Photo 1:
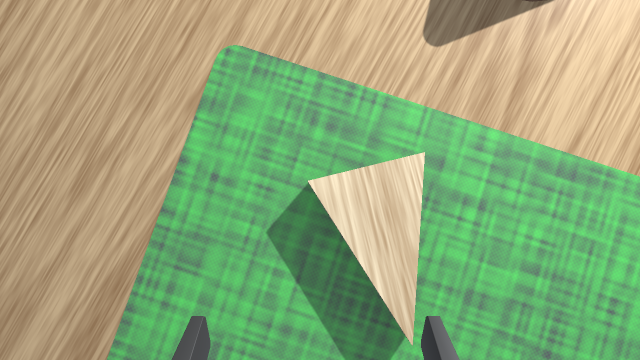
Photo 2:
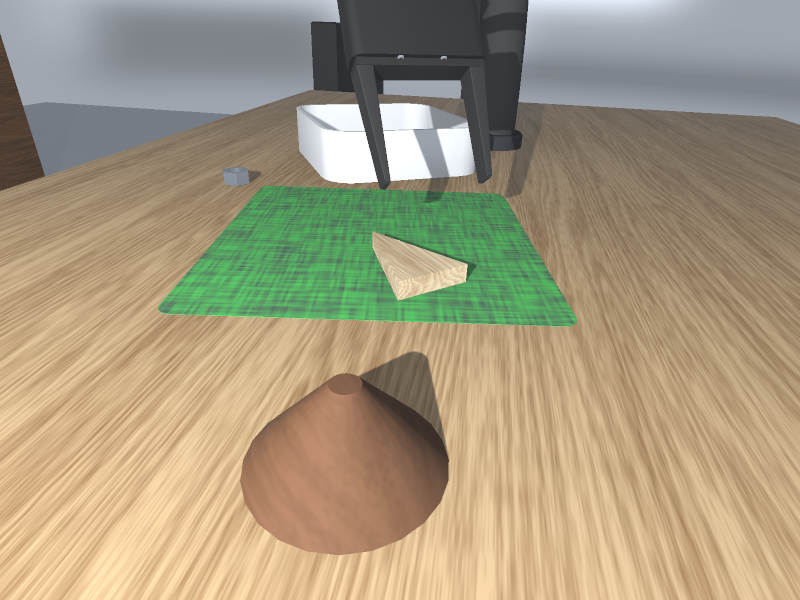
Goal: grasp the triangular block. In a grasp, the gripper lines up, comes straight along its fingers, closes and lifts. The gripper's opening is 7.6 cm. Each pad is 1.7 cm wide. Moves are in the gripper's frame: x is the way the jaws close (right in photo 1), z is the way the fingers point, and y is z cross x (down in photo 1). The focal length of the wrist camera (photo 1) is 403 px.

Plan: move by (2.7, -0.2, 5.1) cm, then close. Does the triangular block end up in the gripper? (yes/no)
no

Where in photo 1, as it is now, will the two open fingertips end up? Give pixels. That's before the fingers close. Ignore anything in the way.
(291, 234) and (456, 234)

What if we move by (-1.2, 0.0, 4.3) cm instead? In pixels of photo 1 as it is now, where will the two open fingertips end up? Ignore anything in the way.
(203, 248) and (374, 248)

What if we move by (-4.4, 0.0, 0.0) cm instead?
(83, 329) and (299, 329)

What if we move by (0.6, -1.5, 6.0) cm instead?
(246, 200) and (411, 200)

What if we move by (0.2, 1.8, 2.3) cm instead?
(229, 312) and (409, 312)
